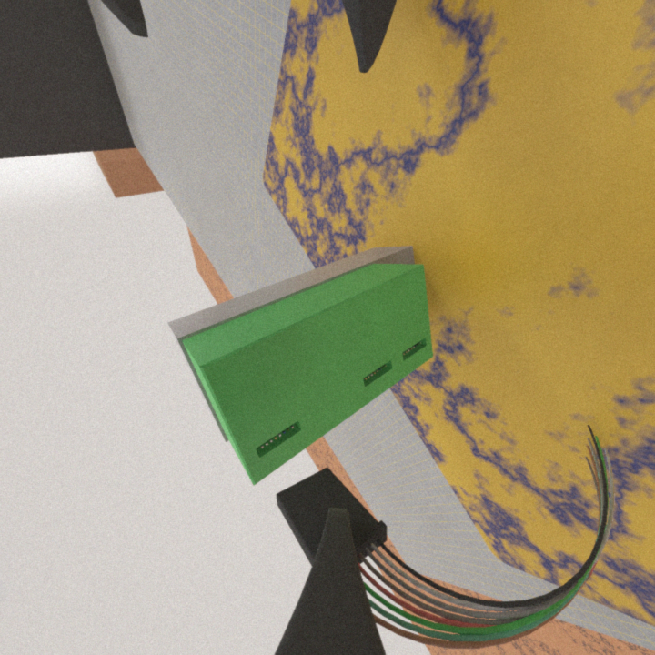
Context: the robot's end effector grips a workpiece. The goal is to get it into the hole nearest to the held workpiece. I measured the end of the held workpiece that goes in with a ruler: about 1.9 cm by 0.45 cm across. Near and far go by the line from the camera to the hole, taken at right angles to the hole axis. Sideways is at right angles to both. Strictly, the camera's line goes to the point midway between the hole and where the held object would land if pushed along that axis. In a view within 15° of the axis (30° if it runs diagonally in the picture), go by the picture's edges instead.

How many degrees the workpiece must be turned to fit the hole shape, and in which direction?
13° counterclockwise
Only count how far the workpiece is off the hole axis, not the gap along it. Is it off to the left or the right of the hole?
left
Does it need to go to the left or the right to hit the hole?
right
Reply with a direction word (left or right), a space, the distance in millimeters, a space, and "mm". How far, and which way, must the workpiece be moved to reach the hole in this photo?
right 3.4 mm
